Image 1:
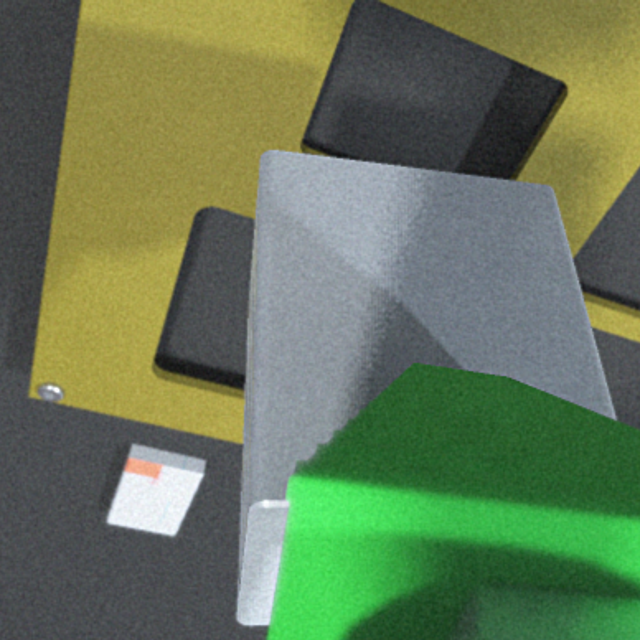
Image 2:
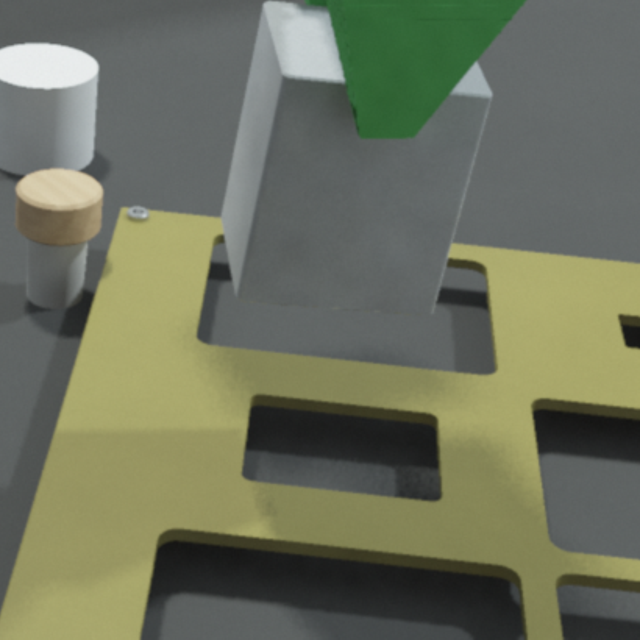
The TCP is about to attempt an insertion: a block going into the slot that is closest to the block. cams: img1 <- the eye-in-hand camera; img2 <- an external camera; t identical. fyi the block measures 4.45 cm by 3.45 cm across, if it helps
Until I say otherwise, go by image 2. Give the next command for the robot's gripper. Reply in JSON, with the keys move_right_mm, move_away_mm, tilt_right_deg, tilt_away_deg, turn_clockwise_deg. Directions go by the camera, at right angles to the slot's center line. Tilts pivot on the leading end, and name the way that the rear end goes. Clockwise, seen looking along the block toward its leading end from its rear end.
{"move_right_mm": 9.4, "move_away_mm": -0.3, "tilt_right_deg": -6, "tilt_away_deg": 4, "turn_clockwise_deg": 11}

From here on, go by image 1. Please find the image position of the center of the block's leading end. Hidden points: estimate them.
(393, 250)

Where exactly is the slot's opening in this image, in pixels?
(431, 120)

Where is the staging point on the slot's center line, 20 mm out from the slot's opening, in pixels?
(436, 176)

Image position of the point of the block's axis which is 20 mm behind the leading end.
(403, 346)

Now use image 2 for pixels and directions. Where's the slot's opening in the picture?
(343, 445)

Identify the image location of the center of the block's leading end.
(324, 264)

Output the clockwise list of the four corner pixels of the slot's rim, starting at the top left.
(251, 392), (438, 413), (442, 503), (240, 480)

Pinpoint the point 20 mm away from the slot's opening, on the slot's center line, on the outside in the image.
(352, 373)

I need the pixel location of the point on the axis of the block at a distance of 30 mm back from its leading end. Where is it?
(350, 151)

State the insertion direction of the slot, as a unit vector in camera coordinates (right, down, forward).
[-0.09, 0.91, 0.39]

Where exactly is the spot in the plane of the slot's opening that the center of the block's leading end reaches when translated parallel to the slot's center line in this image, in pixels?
(303, 439)

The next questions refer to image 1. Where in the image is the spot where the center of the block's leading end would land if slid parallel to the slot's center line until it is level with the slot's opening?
(390, 100)

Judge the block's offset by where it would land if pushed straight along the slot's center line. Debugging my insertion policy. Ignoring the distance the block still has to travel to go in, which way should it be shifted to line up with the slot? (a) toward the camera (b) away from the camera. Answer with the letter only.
b
